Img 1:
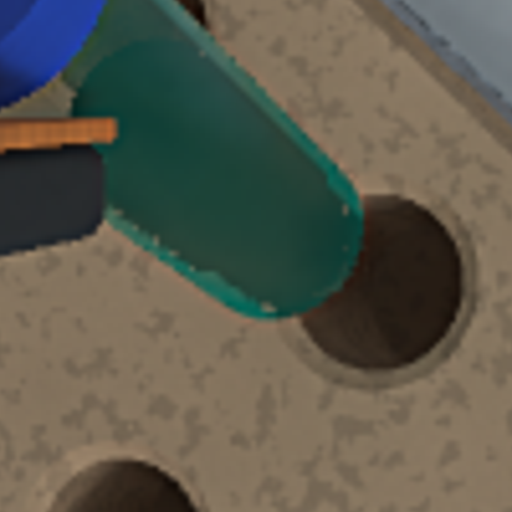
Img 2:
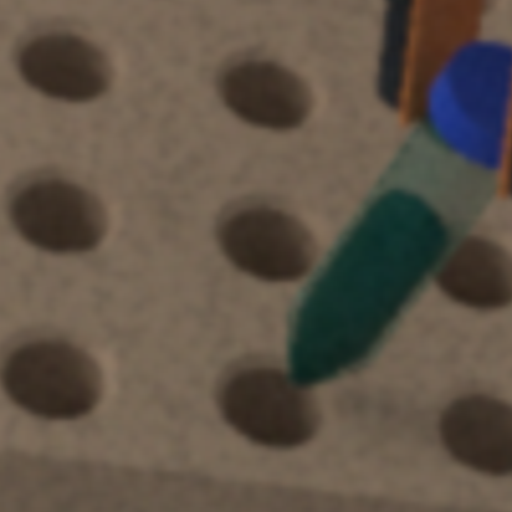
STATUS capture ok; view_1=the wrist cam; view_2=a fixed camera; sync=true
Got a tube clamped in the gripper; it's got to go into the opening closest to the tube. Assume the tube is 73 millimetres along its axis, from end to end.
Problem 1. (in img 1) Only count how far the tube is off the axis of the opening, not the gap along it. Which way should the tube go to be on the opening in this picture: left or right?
right

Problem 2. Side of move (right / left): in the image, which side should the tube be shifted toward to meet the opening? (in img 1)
Right

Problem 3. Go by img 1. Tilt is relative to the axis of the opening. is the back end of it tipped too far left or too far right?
left

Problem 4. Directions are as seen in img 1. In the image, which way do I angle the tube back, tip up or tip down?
Tip up

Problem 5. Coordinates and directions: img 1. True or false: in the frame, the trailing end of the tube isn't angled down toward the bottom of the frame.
True

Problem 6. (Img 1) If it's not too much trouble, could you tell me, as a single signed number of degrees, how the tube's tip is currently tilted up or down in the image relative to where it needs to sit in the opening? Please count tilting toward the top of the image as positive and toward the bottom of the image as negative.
-12°
